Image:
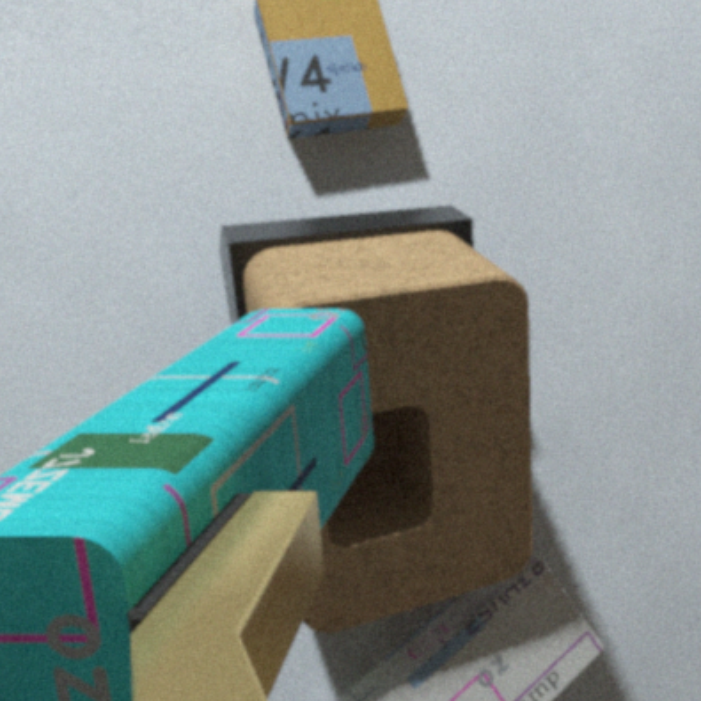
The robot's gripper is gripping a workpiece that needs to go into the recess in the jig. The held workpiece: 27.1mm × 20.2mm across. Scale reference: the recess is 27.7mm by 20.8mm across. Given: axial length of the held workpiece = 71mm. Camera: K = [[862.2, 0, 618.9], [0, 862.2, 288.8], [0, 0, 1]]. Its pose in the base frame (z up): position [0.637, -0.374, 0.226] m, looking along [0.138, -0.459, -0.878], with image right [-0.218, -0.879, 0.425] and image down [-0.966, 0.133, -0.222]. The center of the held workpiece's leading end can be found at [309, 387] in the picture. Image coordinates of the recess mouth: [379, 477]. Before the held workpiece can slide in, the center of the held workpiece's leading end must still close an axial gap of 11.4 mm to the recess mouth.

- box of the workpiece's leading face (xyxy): [239, 309, 375, 462]
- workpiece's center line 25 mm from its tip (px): [246, 451]
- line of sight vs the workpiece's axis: 28.2°
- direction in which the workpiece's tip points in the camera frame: [0.00, -0.24, 0.97]
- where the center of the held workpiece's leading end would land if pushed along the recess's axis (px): [297, 363]

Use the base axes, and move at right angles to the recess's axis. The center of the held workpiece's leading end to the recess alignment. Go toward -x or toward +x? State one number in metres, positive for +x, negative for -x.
-0.023

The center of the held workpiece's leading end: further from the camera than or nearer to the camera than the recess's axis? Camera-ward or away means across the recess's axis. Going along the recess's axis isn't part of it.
nearer

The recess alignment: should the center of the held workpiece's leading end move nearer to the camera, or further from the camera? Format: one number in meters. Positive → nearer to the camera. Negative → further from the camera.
-0.029

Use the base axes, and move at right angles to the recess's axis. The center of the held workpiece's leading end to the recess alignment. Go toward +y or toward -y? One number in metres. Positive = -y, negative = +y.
0.013

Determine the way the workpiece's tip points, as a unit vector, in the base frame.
[0.37, -0.48, -0.80]

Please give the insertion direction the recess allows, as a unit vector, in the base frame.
[0.49, 0.00, -0.87]

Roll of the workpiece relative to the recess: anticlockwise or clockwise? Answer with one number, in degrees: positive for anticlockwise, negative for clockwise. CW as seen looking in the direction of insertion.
0.0

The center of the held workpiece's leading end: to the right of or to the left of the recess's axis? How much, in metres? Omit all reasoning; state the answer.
0.004 m left

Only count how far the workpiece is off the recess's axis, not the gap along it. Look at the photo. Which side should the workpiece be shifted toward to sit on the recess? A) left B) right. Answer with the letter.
B

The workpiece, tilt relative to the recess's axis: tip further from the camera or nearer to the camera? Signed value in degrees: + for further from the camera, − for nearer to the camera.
13.9

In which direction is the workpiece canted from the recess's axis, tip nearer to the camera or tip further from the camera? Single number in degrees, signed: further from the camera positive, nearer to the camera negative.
13.9

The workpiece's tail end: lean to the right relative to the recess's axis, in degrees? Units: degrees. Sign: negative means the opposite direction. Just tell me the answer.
-25.5

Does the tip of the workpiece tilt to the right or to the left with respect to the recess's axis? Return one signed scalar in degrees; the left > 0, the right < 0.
-25.5
